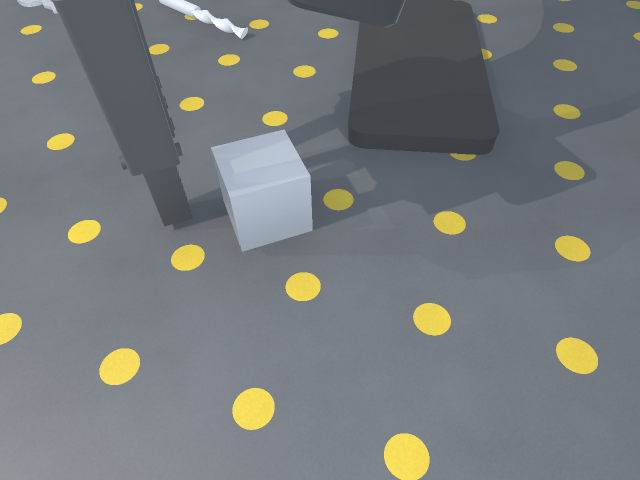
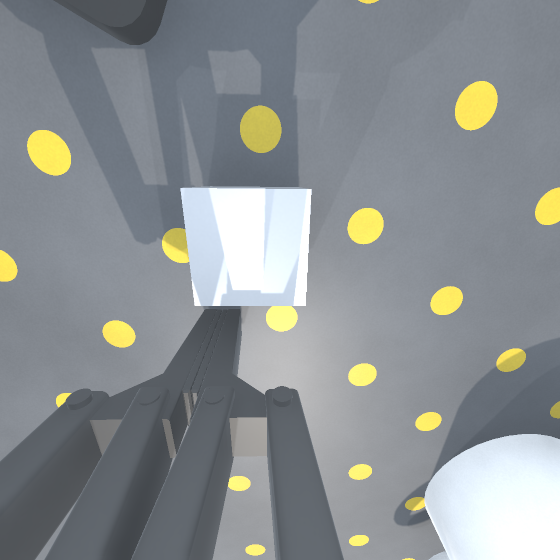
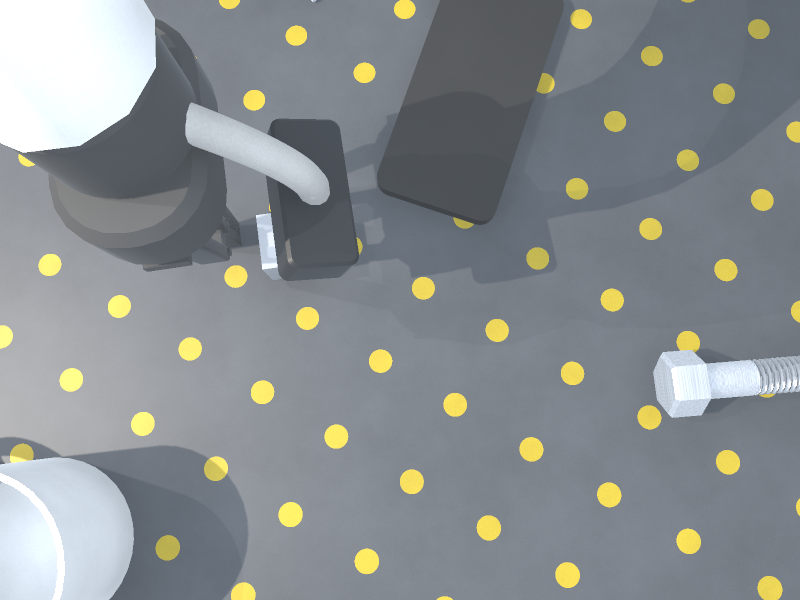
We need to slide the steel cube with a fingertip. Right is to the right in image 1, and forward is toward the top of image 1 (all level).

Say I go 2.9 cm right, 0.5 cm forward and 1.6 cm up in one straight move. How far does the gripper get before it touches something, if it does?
About 1.8 cm
